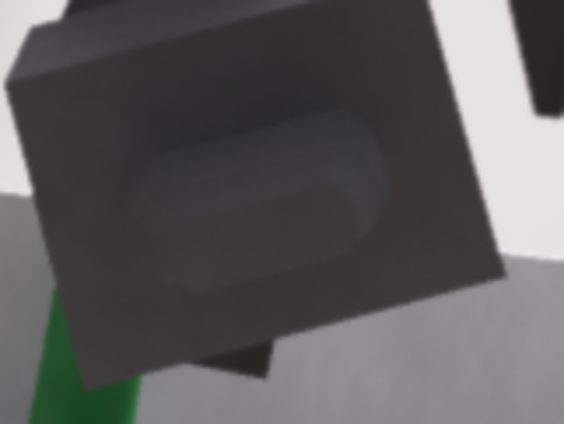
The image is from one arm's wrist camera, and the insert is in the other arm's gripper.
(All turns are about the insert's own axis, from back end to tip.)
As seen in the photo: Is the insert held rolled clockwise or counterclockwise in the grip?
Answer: Counterclockwise
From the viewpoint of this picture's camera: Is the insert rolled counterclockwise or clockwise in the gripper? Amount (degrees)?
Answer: Counterclockwise, 26°
